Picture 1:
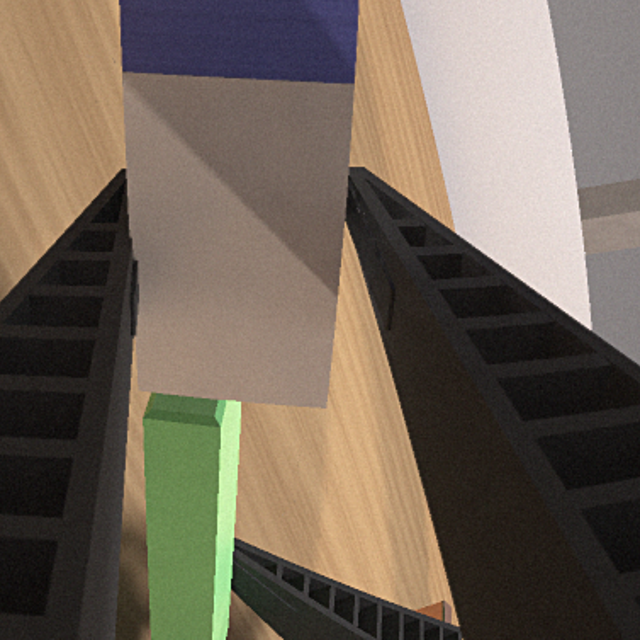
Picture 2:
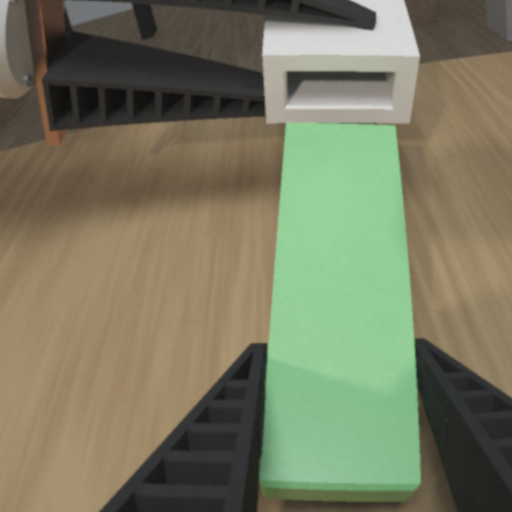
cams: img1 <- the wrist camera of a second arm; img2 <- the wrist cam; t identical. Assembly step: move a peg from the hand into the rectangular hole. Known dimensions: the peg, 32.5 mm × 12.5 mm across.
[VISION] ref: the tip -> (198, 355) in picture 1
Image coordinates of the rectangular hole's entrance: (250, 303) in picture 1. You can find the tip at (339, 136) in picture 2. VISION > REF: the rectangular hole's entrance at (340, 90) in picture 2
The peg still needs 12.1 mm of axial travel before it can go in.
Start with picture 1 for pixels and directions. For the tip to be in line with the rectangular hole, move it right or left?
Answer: Right
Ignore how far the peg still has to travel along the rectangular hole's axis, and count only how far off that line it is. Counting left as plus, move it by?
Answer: -9 mm
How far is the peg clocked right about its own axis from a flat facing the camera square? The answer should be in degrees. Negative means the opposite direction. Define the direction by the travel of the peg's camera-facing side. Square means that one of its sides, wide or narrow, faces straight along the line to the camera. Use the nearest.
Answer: -9
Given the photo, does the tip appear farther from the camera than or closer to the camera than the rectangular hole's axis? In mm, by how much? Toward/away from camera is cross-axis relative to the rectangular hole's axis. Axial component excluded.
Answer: Farther, 1 mm
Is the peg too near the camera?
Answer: No
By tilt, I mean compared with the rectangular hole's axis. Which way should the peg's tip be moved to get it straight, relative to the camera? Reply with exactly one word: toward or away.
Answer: toward
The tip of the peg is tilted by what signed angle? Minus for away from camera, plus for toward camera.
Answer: -2°
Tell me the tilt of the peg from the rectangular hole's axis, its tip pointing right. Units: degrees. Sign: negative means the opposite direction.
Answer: 1
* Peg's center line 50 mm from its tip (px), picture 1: (195, 539)
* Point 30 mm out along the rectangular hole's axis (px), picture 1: (245, 430)
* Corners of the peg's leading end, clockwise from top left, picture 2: (290, 122), (390, 125), (387, 149), (291, 147)
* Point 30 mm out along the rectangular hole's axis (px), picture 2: (345, 156)
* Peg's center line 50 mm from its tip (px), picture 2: (340, 270)
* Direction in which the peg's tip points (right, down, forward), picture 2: [0.06, -0.80, 0.60]
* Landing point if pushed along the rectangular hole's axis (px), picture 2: (338, 111)
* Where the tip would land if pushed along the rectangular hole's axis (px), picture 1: (198, 300)
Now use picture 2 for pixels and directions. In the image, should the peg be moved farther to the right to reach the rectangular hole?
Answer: Yes
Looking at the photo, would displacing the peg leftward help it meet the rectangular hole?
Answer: No
